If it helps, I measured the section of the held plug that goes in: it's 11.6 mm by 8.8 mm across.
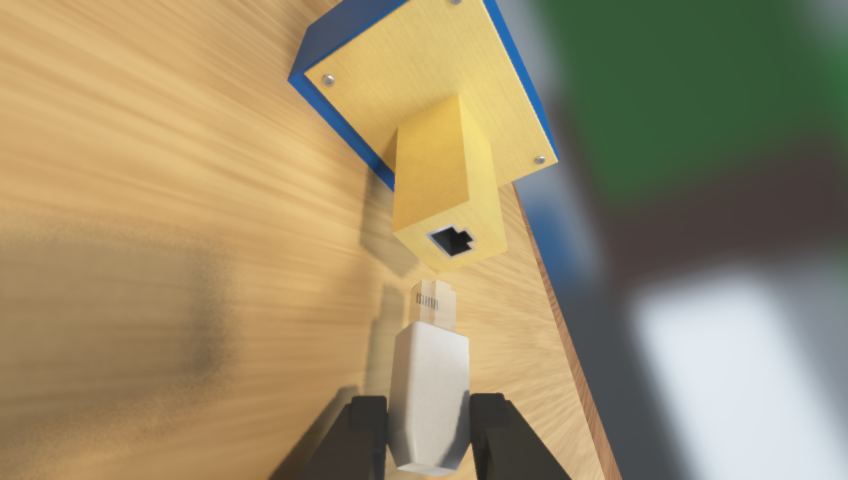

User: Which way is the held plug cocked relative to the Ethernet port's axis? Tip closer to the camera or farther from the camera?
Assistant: farther
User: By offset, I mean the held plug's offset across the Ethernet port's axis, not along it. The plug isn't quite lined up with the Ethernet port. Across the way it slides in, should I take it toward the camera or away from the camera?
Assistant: toward
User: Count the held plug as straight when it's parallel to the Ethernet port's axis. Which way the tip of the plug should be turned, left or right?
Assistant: It should be turned to the left.
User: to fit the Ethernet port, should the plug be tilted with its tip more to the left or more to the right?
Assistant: left
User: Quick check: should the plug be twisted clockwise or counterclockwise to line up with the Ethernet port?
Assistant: clockwise
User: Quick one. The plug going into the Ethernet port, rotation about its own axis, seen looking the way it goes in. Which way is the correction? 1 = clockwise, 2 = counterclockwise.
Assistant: 1
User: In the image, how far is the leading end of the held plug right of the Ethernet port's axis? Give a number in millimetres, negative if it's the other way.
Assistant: -6
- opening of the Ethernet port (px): x=451, y=242
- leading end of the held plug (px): x=433, y=290
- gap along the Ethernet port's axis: 8 mm
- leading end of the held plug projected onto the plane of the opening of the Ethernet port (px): x=432, y=267
